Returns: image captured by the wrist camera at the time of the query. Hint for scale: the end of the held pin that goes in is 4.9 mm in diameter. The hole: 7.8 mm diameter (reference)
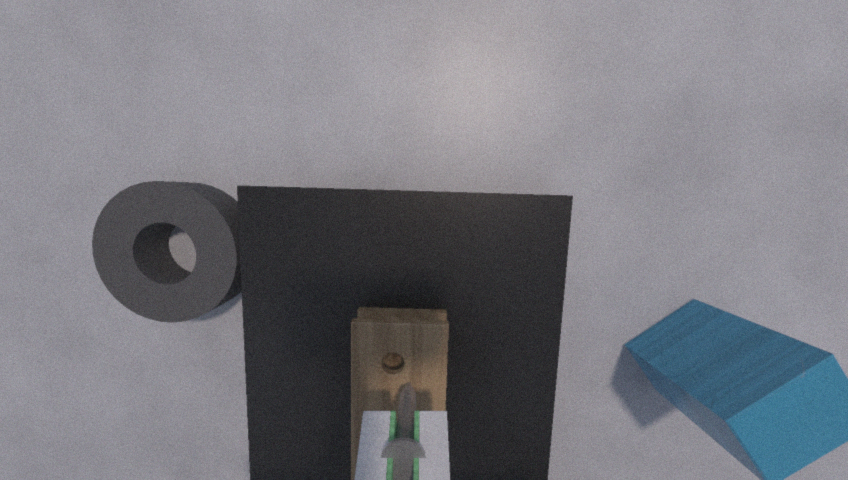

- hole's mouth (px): [392, 364]
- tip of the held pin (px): [409, 382]
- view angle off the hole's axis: 28 degrees
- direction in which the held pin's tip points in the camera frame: [0.00, -0.14, 0.99]
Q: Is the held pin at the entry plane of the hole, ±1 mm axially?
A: yes
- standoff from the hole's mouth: 0.2 mm
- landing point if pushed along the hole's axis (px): [409, 382]
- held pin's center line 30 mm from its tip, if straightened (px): [404, 449]
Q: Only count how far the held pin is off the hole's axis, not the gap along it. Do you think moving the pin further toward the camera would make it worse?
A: No
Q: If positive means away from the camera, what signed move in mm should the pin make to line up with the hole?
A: -5.8 mm
